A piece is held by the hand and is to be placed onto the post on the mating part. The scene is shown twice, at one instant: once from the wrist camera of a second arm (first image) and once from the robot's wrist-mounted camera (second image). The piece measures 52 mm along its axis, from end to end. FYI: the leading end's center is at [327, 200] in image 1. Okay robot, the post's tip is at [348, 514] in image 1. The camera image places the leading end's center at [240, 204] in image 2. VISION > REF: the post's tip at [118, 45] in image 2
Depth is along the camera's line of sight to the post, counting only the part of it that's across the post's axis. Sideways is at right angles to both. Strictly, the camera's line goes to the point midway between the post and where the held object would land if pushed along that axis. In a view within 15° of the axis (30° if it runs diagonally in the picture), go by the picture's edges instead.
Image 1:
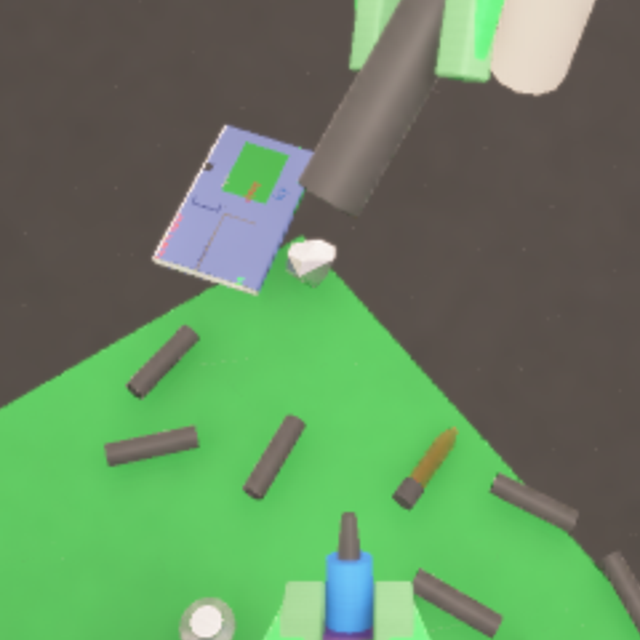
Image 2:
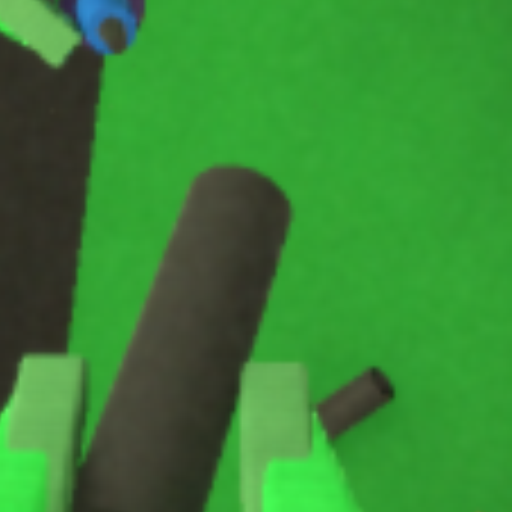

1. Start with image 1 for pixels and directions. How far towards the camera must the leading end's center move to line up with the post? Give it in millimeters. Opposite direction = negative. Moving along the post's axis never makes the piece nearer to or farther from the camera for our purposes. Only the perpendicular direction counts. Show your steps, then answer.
Image 1: leading end at [327, 200], post at [348, 514]
Image 2: leading end at [240, 204], post at [118, 45]
Let g be the gap along the axis, d the offset away from image 1's camera, and s the offset to the right in image 1
s ≈ -3.6 mm
In image 1 it looks 60.5 mm out along the axis: 0.96 g + 0.29 d = 60.5
In image 2 it looks 24.9 mm out along the axis: 0.34 g + 0.82 d + 0.46 s = 24.9
Solving: g = 60.9 mm, d = 7.2 mm
Final answer: 7.2
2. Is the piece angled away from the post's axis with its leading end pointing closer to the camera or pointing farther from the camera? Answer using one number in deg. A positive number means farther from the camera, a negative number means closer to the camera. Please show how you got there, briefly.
If it were straight, the piece would be seen about 94° from end-on
It's seen about 86° from end-on
Its rear end leans 94 - 86 = 8° closer to the camera, so its leading end points farther from the camera
Final answer: 8
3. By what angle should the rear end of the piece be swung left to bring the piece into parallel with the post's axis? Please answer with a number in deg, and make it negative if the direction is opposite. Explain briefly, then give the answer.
Leading end at [327, 200]
30 mm back along its center line: [405, 63]
If it were straight, that would be at [325, 44]
The difference has a component of 79.3 px right
At about 5.18 px/mm, that's 79.3 / 5.18 = 15.3 mm
Its rear end leans asin(15.3 / 30) = 31° that way, so its leading end points left
Final answer: 31
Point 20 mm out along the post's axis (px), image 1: [347, 412]
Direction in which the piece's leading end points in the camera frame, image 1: [-0.51, 0.84, 0.17]
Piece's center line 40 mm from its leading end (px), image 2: [153, 456]
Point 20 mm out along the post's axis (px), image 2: [136, 86]
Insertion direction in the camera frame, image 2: [-0.15, -0.23, 0.96]
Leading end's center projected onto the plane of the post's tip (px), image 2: [162, 52]
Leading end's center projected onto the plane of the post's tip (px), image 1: [330, 504]
